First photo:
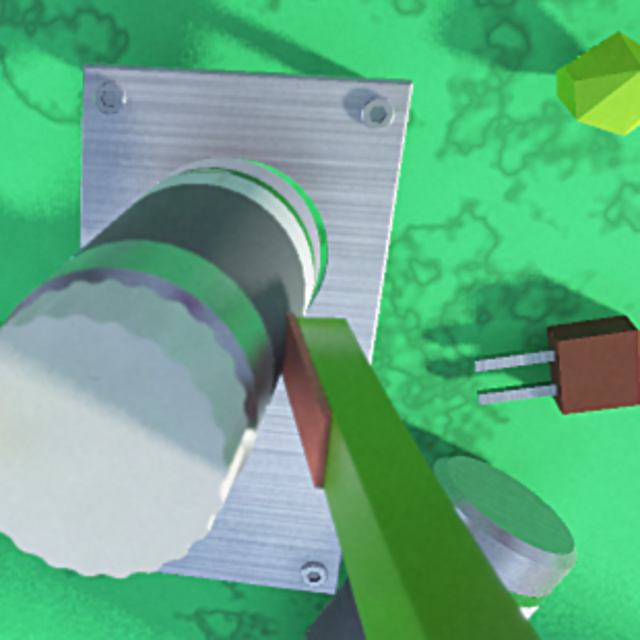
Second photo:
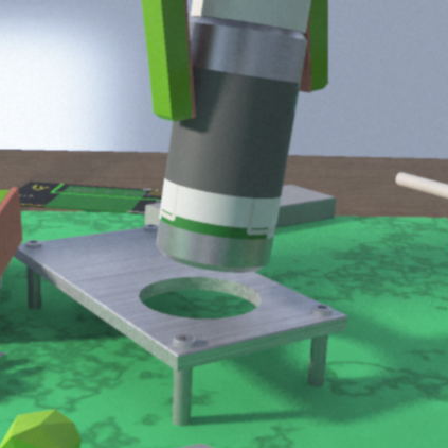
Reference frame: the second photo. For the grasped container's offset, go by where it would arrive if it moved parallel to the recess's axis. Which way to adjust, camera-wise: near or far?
Far.
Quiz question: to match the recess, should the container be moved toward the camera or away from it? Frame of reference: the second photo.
Away from it
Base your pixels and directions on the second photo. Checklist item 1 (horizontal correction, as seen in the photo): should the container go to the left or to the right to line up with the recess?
Left
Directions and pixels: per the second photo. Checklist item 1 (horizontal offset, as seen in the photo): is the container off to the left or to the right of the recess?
Right
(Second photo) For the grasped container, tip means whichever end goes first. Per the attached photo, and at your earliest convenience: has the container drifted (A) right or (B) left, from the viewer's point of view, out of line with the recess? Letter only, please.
A
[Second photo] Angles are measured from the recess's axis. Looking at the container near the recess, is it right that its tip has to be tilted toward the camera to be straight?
No
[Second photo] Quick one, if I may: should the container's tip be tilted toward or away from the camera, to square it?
Away
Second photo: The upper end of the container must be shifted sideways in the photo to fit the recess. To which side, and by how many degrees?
Left, 6°
